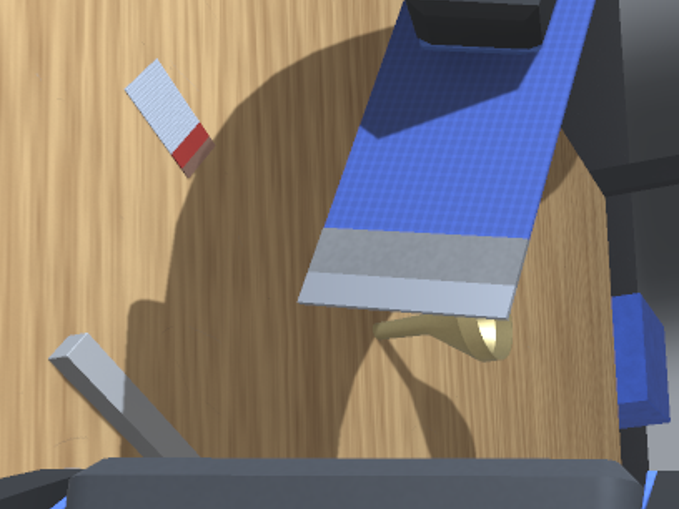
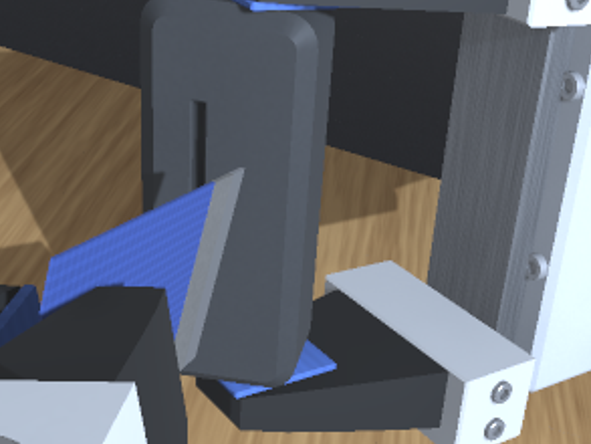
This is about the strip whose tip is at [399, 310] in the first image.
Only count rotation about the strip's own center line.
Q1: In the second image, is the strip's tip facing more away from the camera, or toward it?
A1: Away

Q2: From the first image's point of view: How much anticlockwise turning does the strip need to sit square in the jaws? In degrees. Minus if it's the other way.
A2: -18

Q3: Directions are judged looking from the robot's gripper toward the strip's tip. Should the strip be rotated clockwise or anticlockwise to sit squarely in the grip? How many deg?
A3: Anticlockwise, 18°

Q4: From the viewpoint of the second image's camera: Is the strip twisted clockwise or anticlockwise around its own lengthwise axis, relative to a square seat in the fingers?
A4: Clockwise
